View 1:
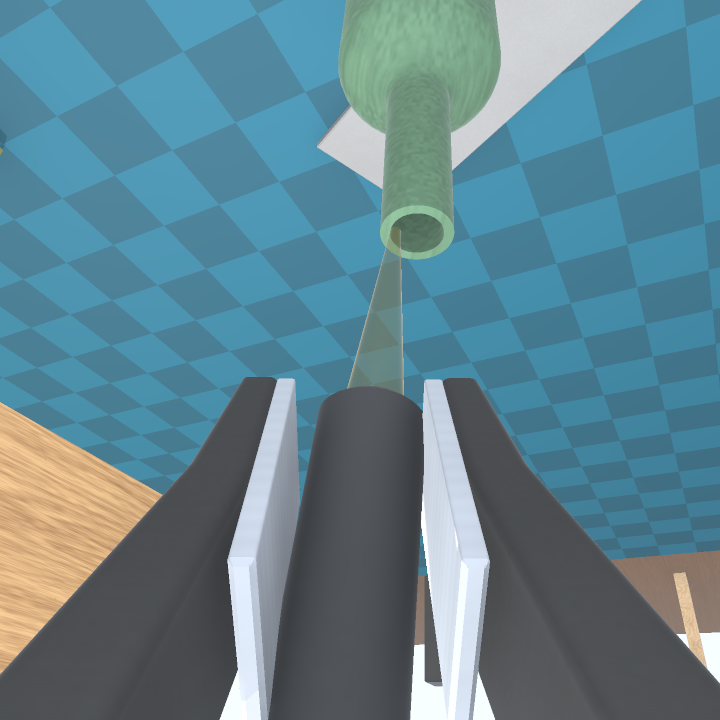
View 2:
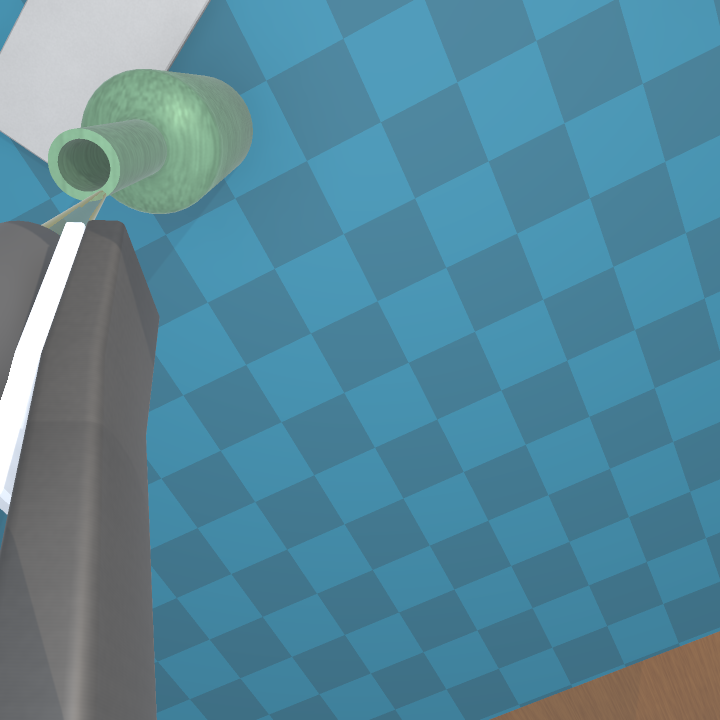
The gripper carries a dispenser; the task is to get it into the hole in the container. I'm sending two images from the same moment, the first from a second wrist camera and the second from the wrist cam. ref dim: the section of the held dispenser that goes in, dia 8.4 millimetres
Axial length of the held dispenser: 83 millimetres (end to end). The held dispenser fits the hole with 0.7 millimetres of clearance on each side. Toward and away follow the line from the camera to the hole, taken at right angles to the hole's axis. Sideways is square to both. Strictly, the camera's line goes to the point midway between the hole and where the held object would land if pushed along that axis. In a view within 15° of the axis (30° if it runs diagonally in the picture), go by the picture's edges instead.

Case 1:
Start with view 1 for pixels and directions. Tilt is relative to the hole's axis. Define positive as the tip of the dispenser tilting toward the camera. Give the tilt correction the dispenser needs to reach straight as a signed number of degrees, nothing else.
6

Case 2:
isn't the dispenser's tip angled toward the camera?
no

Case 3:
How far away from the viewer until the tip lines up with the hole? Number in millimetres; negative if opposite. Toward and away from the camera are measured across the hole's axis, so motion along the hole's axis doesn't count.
5

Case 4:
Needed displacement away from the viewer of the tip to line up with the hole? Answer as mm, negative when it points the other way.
5

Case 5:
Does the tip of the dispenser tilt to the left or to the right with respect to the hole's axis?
right
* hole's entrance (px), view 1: (416, 233)
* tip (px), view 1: (395, 230)
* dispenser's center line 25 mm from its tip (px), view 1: (382, 336)
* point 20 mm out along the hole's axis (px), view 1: (416, 320)
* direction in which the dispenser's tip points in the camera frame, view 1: [0.11, -0.75, 0.65]
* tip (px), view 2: (101, 194)
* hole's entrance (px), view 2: (84, 165)
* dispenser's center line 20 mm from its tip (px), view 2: (71, 227)
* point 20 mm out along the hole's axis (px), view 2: (41, 178)
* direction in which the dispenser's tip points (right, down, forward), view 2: [-0.10, -0.48, 0.87]
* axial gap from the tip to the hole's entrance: 4 mm
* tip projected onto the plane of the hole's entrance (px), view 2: (109, 191)
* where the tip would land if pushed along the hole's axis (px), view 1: (396, 212)

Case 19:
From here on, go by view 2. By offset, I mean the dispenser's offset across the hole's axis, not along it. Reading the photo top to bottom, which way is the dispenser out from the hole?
Toward the bottom

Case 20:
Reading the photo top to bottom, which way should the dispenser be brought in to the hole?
Toward the top
